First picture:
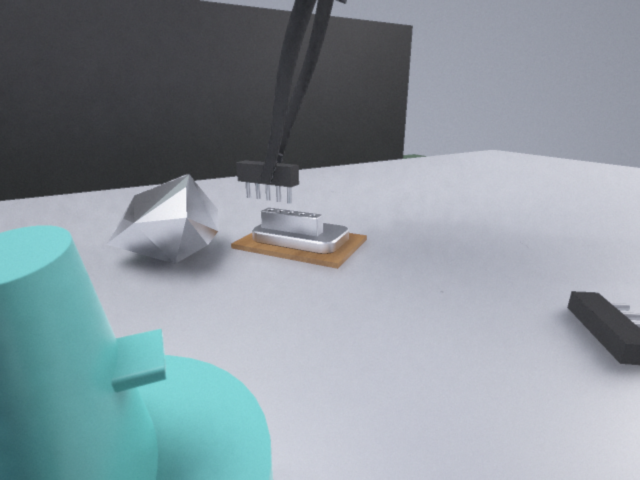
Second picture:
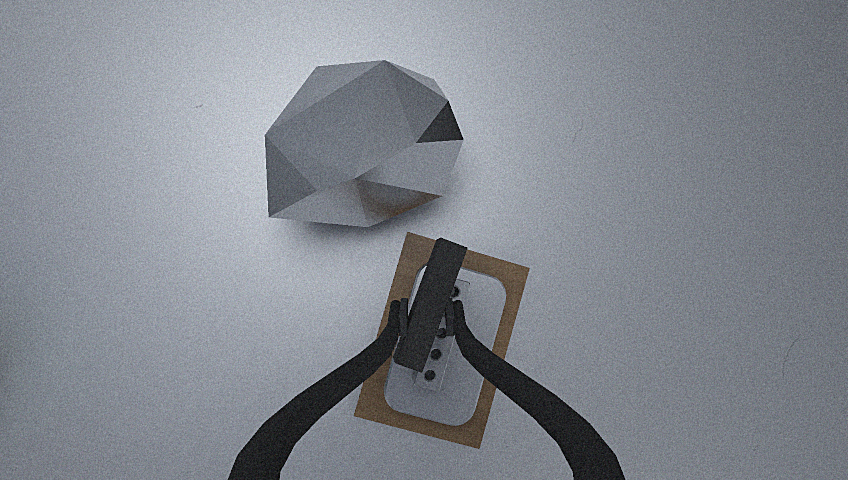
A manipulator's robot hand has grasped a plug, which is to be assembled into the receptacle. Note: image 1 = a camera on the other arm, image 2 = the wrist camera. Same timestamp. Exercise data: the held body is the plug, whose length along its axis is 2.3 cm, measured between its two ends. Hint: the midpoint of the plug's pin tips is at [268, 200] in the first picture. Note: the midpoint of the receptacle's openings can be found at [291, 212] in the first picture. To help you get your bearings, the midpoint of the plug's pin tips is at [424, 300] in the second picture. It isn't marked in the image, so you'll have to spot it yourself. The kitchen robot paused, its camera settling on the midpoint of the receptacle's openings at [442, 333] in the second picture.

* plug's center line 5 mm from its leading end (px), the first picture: [268, 192]
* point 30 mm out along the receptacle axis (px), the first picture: [290, 166]
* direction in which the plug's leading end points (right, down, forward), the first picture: [0.01, 0.94, 0.34]
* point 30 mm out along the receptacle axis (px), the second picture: [454, 345]
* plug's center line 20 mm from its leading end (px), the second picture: [430, 304]
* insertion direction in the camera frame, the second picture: [-0.10, 0.02, 0.99]
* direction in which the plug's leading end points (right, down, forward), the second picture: [-0.11, 0.03, 0.99]
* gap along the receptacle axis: 10 mm
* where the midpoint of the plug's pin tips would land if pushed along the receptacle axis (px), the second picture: [421, 299]
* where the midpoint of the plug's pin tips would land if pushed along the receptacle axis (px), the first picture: [269, 215]
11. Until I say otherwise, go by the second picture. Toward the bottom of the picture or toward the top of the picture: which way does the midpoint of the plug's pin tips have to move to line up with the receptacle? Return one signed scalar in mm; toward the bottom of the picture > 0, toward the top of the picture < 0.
13
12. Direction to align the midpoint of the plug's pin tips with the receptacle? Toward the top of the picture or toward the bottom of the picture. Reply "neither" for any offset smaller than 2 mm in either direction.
down
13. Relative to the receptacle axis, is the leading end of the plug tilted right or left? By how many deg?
0 deg
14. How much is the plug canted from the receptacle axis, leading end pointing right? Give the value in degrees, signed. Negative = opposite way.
0
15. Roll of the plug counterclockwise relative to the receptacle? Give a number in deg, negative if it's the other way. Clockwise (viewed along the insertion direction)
-4
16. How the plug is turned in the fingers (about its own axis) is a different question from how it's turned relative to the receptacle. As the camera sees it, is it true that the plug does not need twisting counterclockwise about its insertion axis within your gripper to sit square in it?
No
